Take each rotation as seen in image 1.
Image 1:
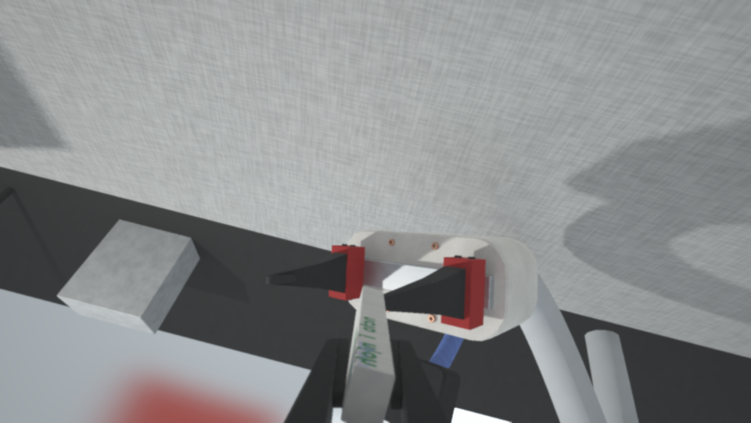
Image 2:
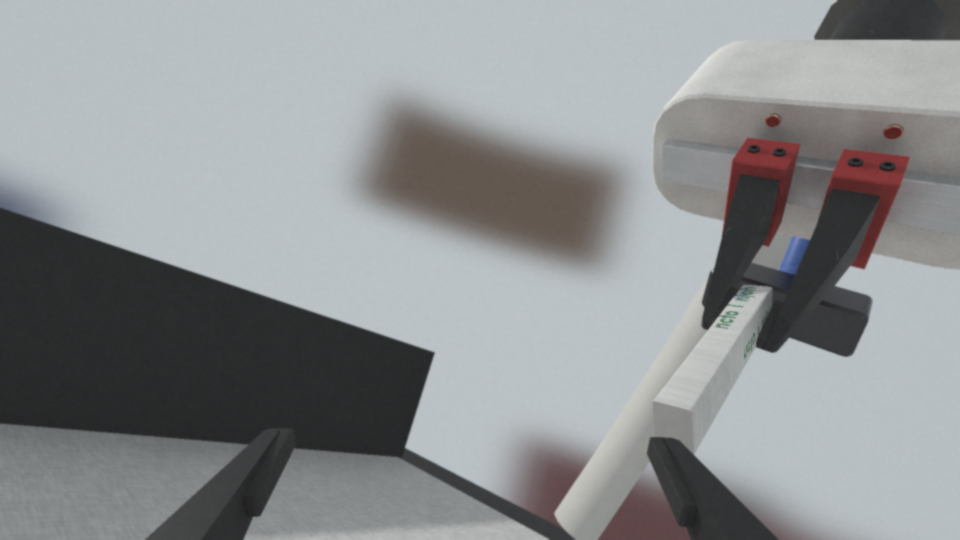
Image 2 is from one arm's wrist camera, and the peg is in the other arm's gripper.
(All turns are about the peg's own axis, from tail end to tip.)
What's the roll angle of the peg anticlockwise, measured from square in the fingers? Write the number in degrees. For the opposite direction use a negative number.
-14
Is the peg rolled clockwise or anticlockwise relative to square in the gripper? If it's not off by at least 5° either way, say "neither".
clockwise
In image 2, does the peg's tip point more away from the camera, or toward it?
toward
